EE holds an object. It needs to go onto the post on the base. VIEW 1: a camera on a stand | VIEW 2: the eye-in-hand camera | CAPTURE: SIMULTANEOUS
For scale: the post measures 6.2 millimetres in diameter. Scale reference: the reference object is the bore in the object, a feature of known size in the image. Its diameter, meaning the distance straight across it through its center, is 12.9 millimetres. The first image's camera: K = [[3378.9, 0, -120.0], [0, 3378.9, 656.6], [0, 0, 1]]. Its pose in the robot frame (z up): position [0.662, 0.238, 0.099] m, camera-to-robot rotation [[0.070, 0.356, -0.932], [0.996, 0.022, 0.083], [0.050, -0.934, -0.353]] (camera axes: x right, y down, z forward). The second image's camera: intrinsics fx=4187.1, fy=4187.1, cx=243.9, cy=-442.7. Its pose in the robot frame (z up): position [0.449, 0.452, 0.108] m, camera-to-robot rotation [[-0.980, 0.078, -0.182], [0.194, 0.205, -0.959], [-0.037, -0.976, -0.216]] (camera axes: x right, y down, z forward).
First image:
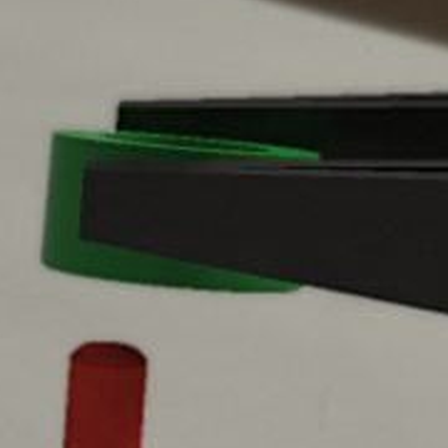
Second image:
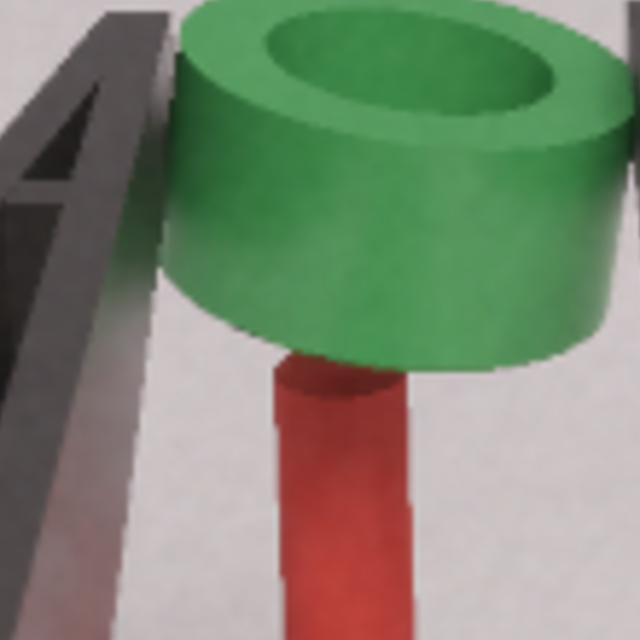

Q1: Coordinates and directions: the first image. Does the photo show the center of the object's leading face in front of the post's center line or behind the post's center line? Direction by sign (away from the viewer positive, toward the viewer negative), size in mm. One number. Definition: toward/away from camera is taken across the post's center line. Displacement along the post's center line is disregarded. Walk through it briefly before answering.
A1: The first image: lower end at (171, 277), post at (109, 348)
The second image: lower end at (380, 276), post at (339, 355)
Let g be the gap along the axis, d the offset away from the first image's camera, and s the offset to the right in the first image
s ≈ 4.3 mm
In the first image it looks 5.8 mm out along the axis: 0.96 g + 0.26 d = 5.8
In the second image it looks 1.9 mm across the axis (right is positive): 1.0 d + 0.04 s = 1.9
Solving: g = 5.6 mm, d = 1.7 mm
Answer: +1.7

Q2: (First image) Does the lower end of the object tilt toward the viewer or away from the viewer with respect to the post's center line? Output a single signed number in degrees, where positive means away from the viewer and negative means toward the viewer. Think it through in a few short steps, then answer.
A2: If it were straight, the object would be seen about 76° from end-on
It's seen about 85° from end-on
Its top leans 85 - 76 = 9° away from the viewer, so its lower end points toward the viewer
Answer: -9

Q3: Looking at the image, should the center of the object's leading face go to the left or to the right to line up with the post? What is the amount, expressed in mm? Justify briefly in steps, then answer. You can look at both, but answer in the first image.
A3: Lower end at (171, 277), post at (109, 348)
Gap along the axis ≈ 5.5 mm
Pushed straight on, it lands at (165, 346)
Its miss has a component of 56.0 px to the right
Scale that way ≈ 13.01 px/mm
Offset = 56.0 / 13.01 = 4.3 mm
Answer: Left, 4.3 mm
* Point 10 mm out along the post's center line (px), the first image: (119, 221)
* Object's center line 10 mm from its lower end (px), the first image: (184, 145)
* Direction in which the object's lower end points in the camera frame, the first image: [-0.08, 0.98, 0.20]
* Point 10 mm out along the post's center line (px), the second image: (332, 148)
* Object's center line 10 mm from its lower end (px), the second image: (409, 64)
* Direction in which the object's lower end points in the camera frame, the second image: [-0.12, 0.97, 0.23]
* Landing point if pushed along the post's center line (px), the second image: (383, 392)
